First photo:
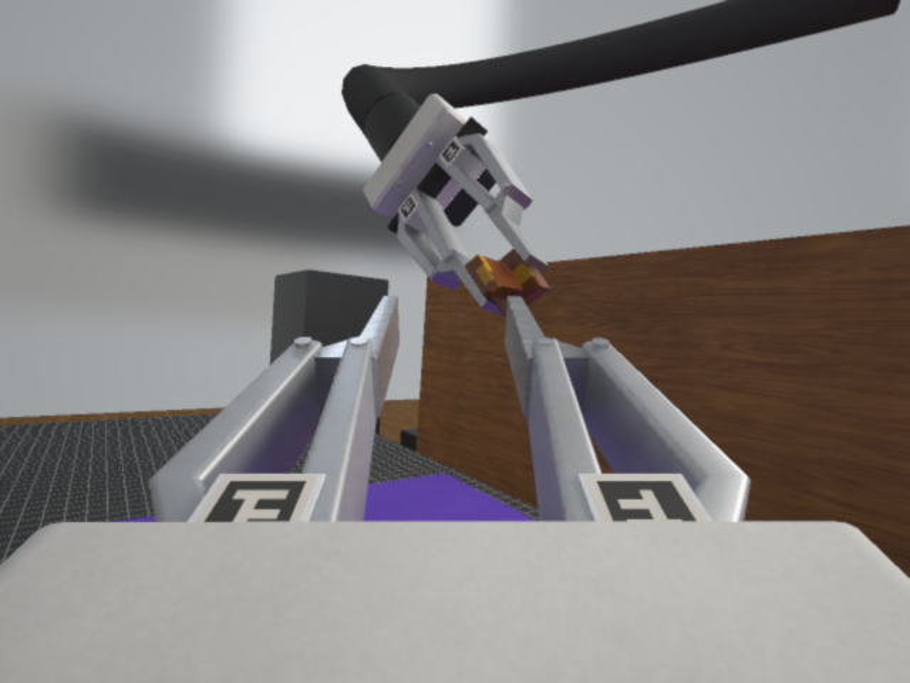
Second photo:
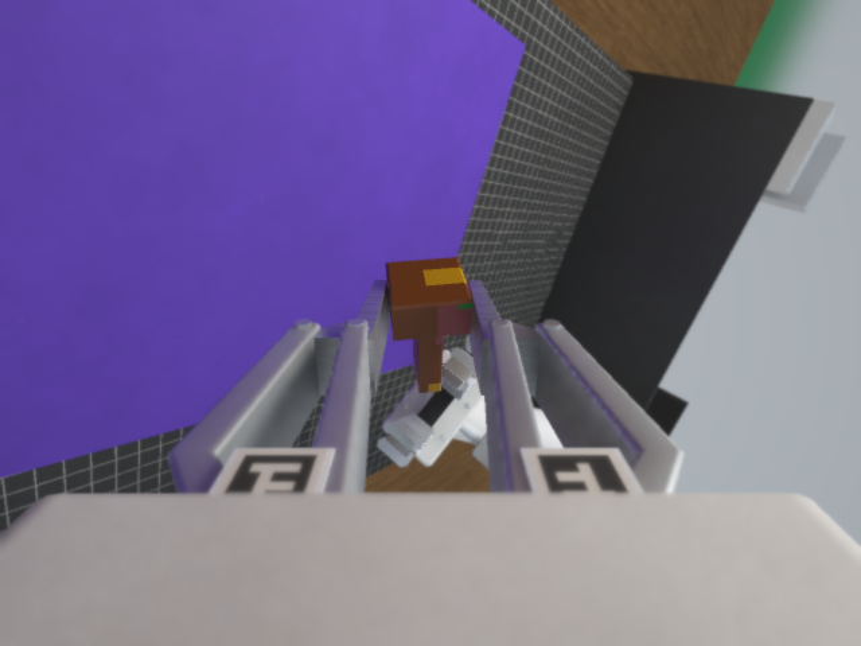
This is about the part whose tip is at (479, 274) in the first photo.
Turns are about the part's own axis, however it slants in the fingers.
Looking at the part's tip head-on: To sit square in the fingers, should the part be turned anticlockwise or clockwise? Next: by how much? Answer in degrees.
Anticlockwise, 8°

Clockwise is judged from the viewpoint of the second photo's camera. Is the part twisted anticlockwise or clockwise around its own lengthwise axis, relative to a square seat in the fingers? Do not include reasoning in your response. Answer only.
Anticlockwise

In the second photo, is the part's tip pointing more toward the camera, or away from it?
Away

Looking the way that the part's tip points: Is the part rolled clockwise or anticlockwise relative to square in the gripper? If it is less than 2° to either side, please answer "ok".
Anticlockwise
